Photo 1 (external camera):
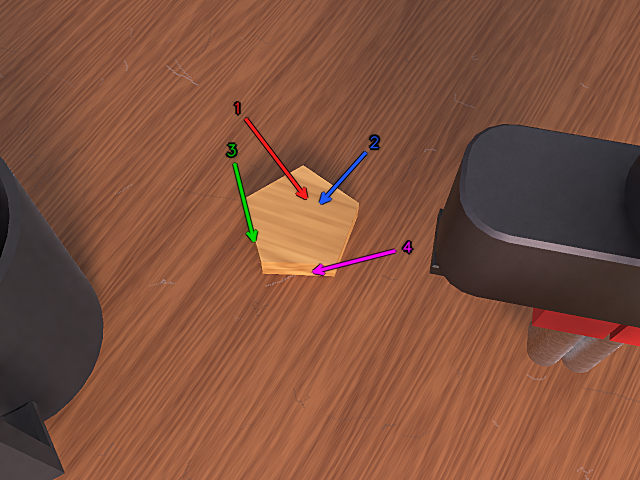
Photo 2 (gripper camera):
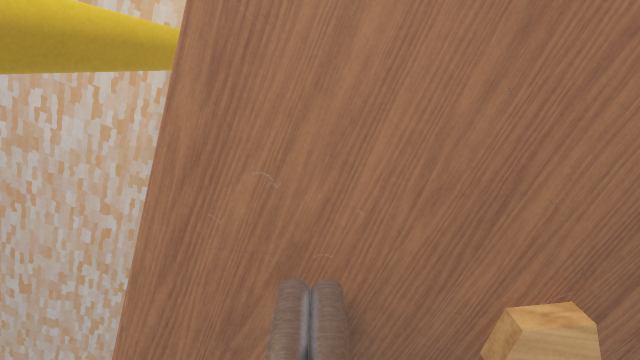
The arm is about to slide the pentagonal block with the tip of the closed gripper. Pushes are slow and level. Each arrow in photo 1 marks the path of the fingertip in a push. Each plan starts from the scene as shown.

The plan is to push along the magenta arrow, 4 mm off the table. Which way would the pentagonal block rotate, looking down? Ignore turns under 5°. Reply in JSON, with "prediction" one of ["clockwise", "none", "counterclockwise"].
{"prediction": "clockwise"}

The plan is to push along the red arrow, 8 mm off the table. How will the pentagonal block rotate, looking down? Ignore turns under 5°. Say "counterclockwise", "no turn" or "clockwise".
clockwise
